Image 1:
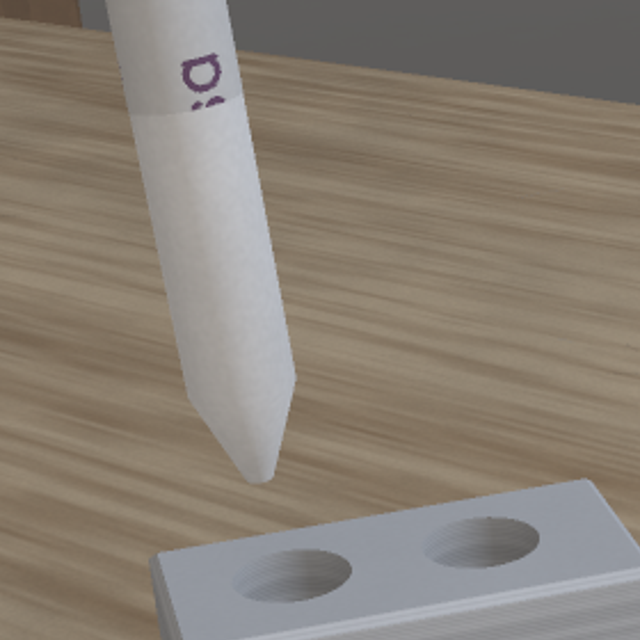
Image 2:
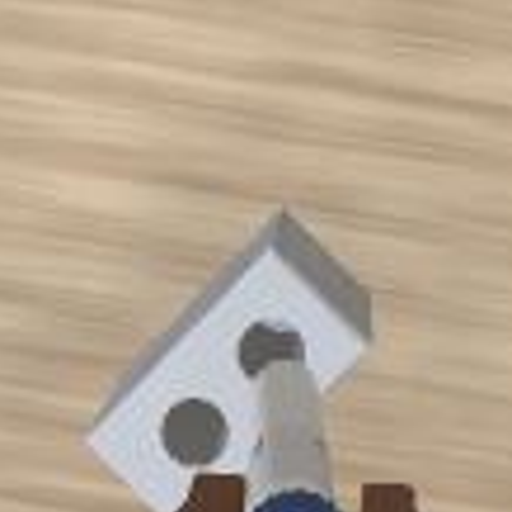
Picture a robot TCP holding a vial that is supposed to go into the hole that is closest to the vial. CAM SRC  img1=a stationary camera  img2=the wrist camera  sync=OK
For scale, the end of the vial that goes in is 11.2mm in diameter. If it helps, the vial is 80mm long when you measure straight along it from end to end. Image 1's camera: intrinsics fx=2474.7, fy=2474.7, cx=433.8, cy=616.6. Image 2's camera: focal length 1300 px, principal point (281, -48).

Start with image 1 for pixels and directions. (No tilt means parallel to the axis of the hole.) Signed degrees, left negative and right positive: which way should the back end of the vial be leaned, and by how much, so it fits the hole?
+3.4°
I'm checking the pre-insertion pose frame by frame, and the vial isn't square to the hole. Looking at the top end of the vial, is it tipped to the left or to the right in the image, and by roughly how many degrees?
To the left, about 3.4°
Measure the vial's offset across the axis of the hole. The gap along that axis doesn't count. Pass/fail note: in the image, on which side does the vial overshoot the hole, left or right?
Left
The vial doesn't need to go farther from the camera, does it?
No, it doesn't.
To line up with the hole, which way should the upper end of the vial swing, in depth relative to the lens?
Toward the lens
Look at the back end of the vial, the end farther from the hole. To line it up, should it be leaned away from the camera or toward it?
Toward it
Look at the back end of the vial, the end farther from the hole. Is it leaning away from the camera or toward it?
Away
